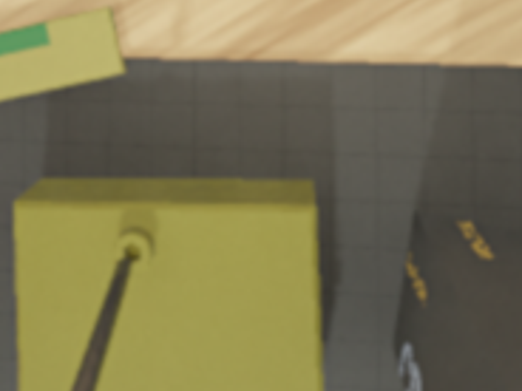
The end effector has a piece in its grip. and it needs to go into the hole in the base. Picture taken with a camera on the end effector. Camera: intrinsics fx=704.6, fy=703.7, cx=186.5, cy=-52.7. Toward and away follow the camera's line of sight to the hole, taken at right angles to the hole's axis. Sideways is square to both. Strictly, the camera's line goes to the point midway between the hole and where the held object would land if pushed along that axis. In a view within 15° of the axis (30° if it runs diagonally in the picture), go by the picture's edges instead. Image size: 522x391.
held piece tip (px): (124, 264)
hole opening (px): (131, 253)
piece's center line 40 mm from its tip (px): (92, 362)
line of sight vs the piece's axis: 25°
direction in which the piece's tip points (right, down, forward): [0.06, 0.01, 1.00]
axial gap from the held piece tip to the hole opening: 7.2 mm
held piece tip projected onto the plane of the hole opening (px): (131, 252)
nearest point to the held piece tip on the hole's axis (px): (124, 265)

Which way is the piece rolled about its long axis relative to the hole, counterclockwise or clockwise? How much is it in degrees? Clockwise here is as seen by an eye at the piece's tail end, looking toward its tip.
Unclear from this view: somewhere between 15° clockwise and 26° counterclockwise. I'd look again from closer, or from another side.

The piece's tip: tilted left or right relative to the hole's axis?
left

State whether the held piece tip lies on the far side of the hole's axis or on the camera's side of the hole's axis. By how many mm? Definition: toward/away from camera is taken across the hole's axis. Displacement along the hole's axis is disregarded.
camera's side, 0.3 mm
